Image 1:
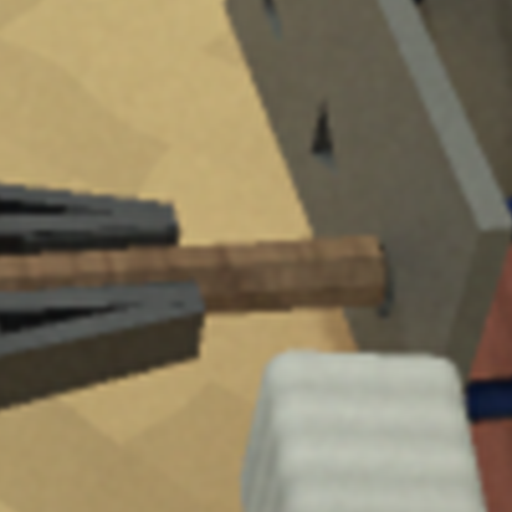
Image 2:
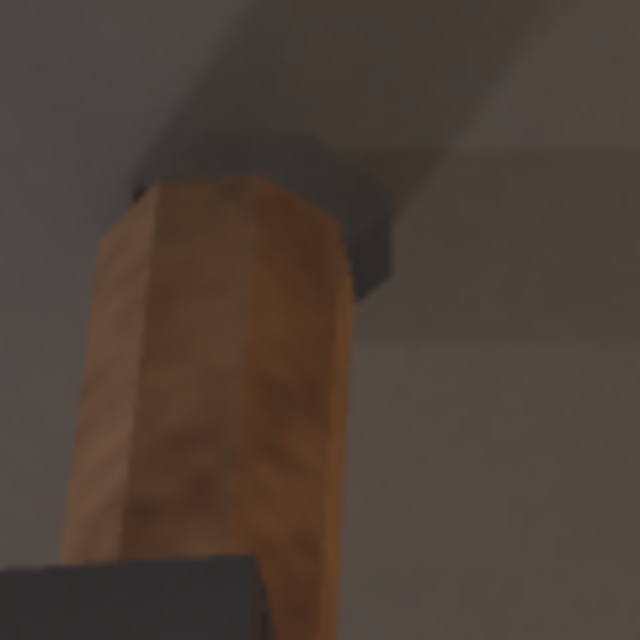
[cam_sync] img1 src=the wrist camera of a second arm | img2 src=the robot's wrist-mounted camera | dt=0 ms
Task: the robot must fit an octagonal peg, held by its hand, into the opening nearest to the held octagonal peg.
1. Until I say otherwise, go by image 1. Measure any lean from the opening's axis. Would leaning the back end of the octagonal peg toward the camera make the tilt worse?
No
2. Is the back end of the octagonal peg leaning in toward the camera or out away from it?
away
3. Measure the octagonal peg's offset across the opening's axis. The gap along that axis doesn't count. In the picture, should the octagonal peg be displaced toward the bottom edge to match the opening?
Yes
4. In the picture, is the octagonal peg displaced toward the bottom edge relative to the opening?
No
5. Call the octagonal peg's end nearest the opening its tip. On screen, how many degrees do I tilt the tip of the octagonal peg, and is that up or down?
3°, up
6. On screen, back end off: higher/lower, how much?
Higher, 3°
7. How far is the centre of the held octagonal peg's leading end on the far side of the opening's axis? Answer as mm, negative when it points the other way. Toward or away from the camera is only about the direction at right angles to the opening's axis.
-0.5
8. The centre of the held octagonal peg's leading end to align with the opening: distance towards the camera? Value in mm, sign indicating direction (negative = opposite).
-0.5
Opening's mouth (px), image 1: (380,281)
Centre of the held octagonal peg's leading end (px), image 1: (377,270)
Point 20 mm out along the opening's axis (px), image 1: (207,300)
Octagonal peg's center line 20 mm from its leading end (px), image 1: (201,281)
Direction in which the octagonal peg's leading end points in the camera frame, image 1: [1.00, -0.06, 0.02]
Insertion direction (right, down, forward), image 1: [0.99, -0.11, 0.05]
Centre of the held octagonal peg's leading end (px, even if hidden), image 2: (228,257)
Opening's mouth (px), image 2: (263,234)
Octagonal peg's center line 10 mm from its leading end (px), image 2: (210,475)
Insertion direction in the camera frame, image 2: [-0.01, -0.64, 0.77]
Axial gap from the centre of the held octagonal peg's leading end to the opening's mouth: 0.4 mm
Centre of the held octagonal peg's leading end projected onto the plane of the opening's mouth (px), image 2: (229,250)
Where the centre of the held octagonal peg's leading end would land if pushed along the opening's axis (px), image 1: (380,270)
